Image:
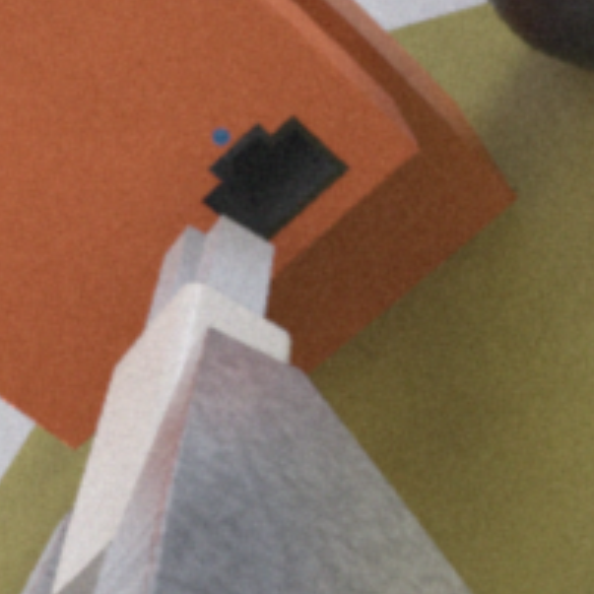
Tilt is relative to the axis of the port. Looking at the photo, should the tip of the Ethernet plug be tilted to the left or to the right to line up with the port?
To the left.

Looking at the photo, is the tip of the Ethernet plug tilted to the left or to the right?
To the right.

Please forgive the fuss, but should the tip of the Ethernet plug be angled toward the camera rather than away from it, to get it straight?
No

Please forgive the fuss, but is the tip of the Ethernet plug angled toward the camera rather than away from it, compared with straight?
Yes

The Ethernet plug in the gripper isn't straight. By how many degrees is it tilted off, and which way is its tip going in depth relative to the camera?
5°, tip toward the camera

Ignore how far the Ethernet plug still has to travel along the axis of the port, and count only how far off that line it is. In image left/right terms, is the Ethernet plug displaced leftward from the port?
Yes

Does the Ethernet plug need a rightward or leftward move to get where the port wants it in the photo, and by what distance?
Rightward, 8 mm

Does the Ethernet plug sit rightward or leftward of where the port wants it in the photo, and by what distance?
Leftward, 8 mm

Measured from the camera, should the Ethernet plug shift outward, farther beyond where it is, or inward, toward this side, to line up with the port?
Inward

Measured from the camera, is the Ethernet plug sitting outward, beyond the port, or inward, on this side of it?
Outward

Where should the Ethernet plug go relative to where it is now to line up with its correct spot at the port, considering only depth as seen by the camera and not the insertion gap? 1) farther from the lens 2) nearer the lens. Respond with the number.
2

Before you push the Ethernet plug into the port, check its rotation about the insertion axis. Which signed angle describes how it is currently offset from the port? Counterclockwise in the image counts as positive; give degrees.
+12°

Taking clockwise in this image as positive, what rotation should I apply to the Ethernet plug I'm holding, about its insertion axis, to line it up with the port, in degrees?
+12°
